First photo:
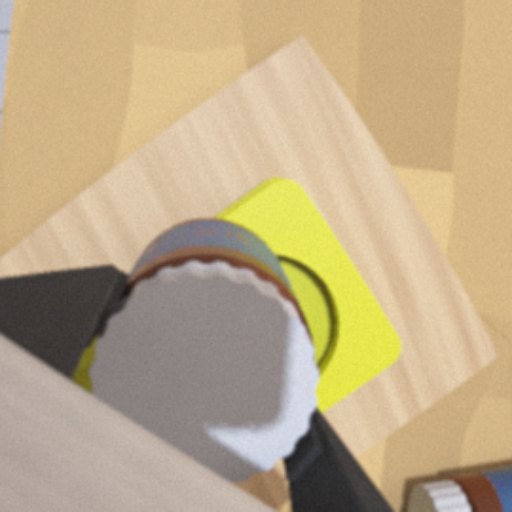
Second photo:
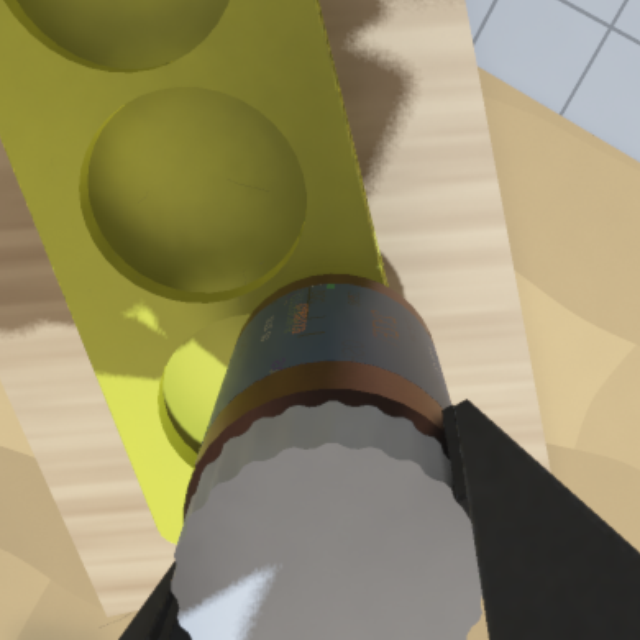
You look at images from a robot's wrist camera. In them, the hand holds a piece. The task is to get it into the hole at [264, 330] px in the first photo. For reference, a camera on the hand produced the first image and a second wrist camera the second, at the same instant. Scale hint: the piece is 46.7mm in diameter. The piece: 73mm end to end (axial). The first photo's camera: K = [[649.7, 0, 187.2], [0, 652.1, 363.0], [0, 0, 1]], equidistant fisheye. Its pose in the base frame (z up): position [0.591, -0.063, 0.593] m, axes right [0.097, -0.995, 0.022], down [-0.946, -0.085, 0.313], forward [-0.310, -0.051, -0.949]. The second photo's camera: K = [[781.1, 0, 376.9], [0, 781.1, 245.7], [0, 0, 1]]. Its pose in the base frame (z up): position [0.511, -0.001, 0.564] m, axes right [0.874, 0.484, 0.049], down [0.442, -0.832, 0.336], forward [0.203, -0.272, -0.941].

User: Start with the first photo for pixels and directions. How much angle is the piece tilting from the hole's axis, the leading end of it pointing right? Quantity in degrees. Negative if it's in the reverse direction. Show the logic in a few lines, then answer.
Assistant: Leading end at (208, 294)
50 mm back along its center line: (205, 349)
If it were straight, that would be at (220, 341)
The difference has a component of 14.3 px left
At about 4.45 px/mm, that's 14.3 / 4.45 = 3.2 mm
Its rear end leans asin(3.2 / 50) = 4° that way, so its leading end points right
Final answer: 4

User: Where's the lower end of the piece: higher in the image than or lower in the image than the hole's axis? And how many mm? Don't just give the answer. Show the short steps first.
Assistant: Leading end at (208, 294), hole at (264, 330)
Gap along the axis ≈ 2.6 mm
Pushed straight in, it lands at (207, 292)
Its miss has a component of 38.0 px up in the image
Scale that way ≈ 3.2 px/mm
Offset = 38.0 / 3.2 = 11.9 mm
Final answer: 11.9 mm higher

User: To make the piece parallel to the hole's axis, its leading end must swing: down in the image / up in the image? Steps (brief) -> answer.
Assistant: Leading end at (208, 294)
50 mm back along its center line: (205, 349)
If it were straight, that would be at (220, 341)
The difference has a component of 7.1 px down in the image
At about 4.29 px/mm, that's 7.1 / 4.29 = 1.7 mm
Its rear end leans asin(1.7 / 50) = 2° that way, so its leading end points up in the image
Final answer: down

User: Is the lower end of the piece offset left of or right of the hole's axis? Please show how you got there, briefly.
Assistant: Leading end at (208, 294), hole at (264, 330)
Gap along the axis ≈ 2.6 mm
Pushed straight in, it lands at (207, 292)
Its miss has a component of 57.2 px left
Scale that way ≈ 3.26 px/mm
Offset = 57.2 / 3.26 = 17.5 mm
Final answer: left
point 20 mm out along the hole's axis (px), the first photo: (273, 349)
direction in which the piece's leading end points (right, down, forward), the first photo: [0.04, -0.34, 0.94]
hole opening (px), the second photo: (260, 406)
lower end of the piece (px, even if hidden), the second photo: (335, 367)
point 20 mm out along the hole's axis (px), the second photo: (252, 456)
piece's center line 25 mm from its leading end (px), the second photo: (334, 419)
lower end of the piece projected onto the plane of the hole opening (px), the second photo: (335, 362)
